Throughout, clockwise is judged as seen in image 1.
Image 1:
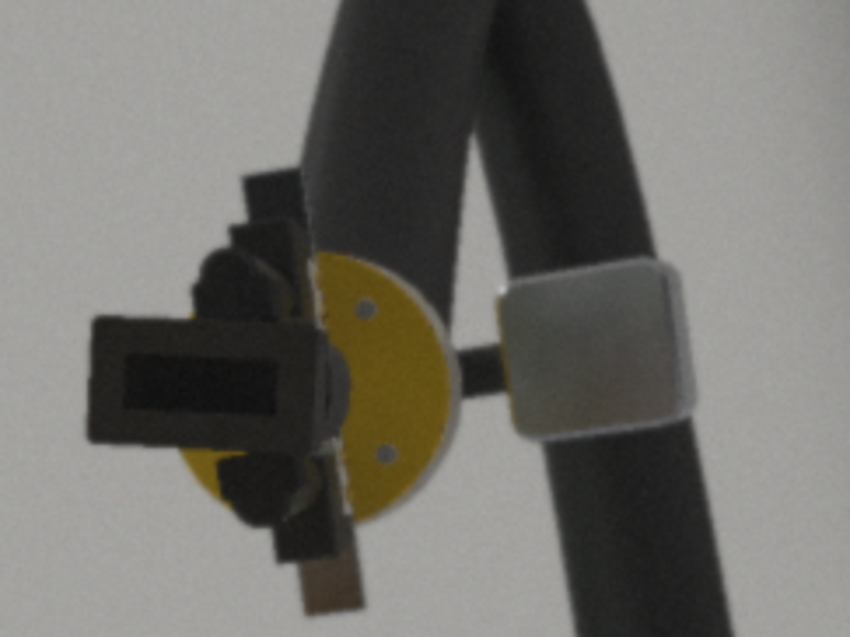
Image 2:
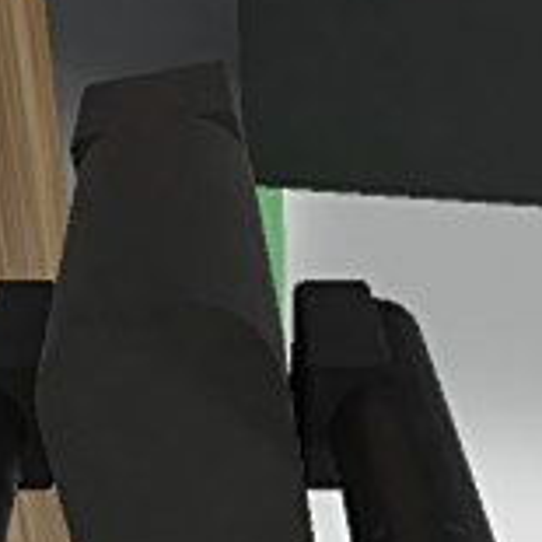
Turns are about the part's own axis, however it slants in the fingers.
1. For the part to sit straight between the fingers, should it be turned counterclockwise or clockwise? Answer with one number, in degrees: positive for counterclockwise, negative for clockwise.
11
